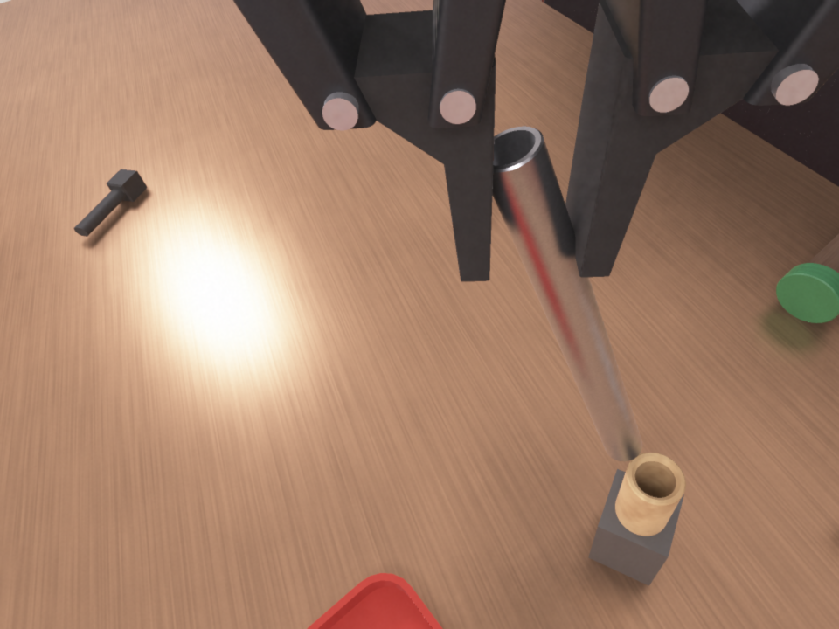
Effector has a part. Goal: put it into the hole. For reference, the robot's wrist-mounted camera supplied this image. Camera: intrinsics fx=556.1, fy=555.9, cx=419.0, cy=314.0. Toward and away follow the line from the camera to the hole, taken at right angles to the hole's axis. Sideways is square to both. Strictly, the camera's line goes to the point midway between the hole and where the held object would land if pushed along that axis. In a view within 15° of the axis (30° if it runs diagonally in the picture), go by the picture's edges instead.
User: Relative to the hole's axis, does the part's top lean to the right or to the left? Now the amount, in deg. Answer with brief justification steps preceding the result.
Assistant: Tip at (623, 444)
50 mm back along its center line: (587, 352)
If it were straight, that would be at (653, 343)
The difference has a component of 57.9 px to the left
At about 4.63 px/mm, that's 57.9 / 4.63 = 12.5 mm
Its top leans asin(12.5 / 50) = 14° that way, so its tip points to the right
So: Left, 14°

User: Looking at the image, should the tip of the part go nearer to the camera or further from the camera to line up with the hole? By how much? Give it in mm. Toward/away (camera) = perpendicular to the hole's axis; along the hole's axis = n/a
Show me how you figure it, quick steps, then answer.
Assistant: Tip at (623, 444), hole at (656, 477)
Gap along the axis ≈ 3.7 mm
Pushed straight in, it lands at (621, 449)
Its miss has a component of 12.1 px further from the camera
Scale that way ≈ 3.05 px/mm
Offset = 12.1 / 3.05 = 4.0 mm
So: Nearer, 4.0 mm
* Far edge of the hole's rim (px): (661, 461)
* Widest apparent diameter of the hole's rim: 43 px
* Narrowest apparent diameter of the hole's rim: 34 px
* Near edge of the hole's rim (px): (650, 494)
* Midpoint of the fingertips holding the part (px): (529, 242)
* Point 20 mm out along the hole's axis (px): (670, 446)
